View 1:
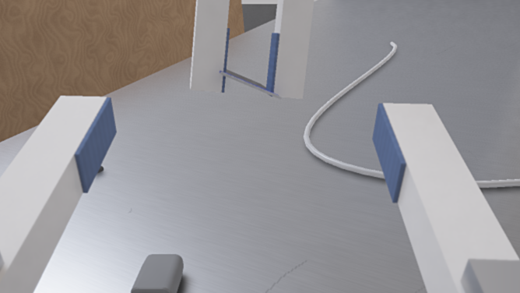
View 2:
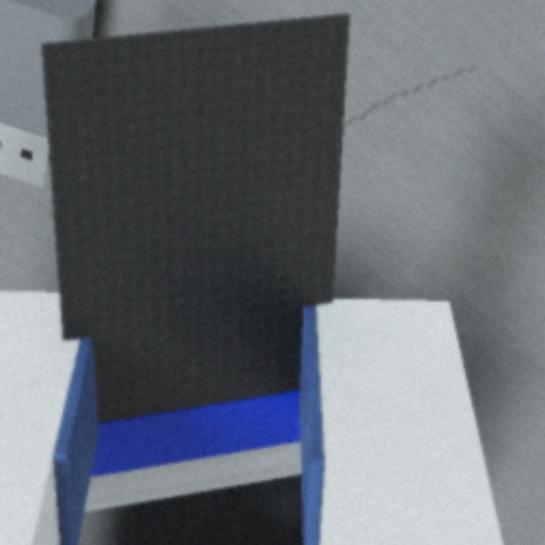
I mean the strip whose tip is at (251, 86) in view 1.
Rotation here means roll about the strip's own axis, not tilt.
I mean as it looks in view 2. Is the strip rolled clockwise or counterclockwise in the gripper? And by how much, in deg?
counterclockwise, 18 degrees
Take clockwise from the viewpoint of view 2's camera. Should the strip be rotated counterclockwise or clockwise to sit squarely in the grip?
clockwise
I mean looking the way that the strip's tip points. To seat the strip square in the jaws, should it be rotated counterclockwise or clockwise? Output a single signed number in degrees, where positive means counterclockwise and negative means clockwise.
-18
